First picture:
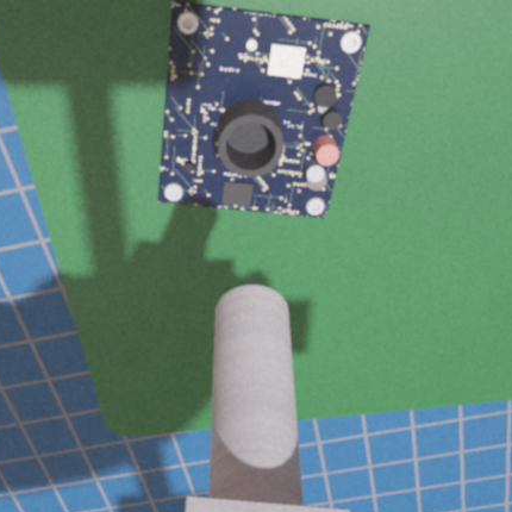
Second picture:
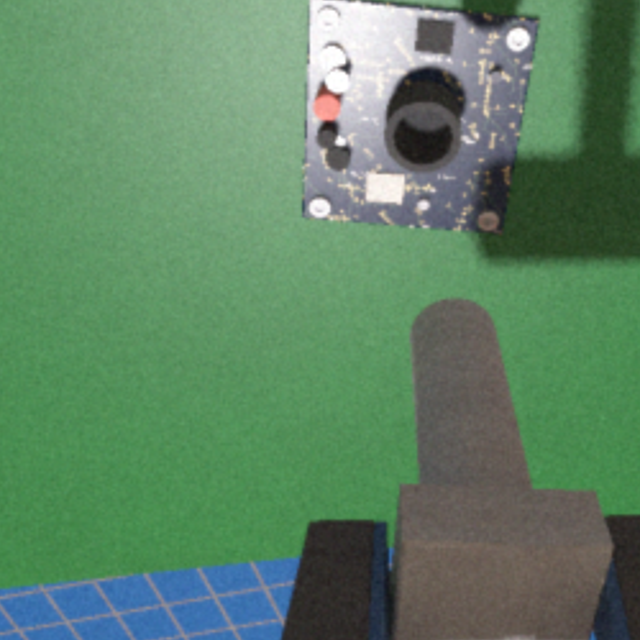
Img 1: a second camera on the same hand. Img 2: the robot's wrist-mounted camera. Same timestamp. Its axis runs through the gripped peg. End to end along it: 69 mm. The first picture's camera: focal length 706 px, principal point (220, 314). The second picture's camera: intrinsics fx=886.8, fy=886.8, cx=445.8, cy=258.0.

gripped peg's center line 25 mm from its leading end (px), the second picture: (463, 408)
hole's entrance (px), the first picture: (251, 146)
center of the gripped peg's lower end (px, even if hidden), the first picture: (251, 307)
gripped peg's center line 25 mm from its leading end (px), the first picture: (253, 390)

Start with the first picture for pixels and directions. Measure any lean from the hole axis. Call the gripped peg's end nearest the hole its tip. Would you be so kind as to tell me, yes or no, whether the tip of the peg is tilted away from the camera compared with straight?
No

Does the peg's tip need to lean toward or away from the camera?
It needs to lean away from the camera.
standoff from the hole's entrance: 89.8 mm

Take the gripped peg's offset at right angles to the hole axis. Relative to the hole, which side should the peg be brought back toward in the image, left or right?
Right

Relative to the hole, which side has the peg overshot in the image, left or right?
Left
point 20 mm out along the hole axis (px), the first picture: (254, 172)
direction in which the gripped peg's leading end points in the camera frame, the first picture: [0.02, -0.67, 0.74]
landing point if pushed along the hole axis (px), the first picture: (237, 151)

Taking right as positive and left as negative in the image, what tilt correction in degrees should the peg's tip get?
-2.9°

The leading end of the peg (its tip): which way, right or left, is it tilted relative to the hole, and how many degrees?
Right, 2.9°
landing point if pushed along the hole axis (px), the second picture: (439, 133)
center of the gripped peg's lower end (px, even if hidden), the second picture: (452, 330)
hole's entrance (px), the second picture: (423, 138)

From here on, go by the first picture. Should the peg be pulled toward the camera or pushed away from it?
pulled

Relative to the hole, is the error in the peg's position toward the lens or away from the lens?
Away from the lens
